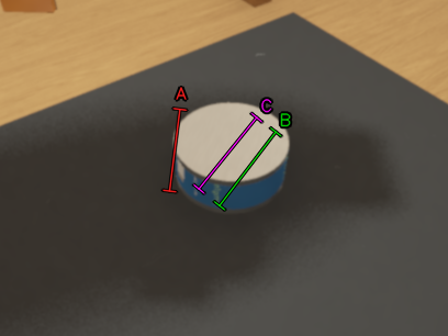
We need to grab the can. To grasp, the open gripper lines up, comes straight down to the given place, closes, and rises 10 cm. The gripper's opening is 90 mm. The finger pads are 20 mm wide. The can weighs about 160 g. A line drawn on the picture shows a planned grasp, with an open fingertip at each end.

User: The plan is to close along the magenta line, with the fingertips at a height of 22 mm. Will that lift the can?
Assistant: Yes.
